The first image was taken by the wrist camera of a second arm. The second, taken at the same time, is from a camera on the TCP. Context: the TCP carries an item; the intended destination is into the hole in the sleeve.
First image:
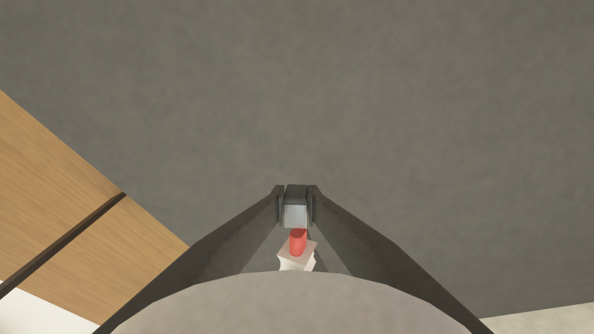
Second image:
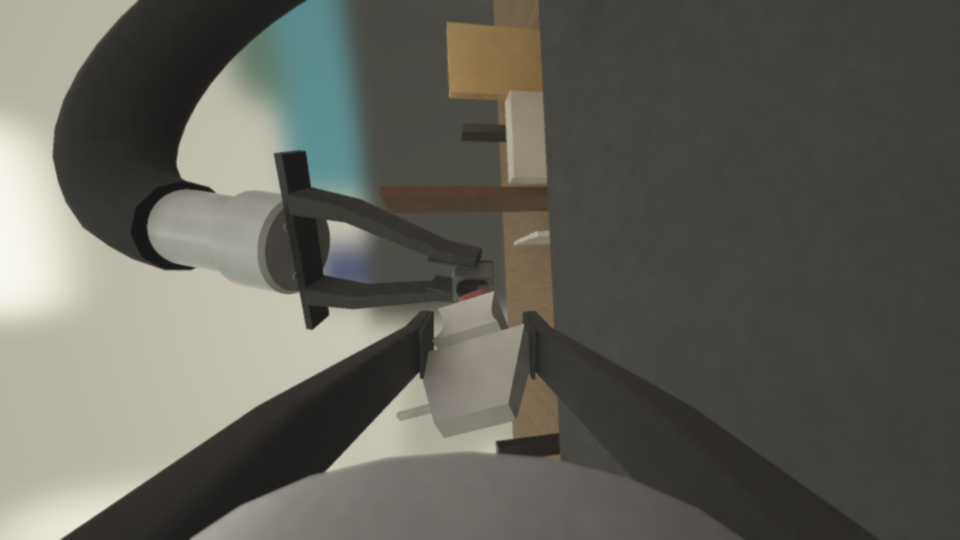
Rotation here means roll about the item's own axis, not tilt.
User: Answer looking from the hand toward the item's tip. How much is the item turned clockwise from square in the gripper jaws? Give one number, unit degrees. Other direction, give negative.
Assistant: -20
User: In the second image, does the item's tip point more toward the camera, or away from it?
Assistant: Away
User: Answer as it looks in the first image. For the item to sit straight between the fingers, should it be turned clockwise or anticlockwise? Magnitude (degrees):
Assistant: 20 degrees anticlockwise
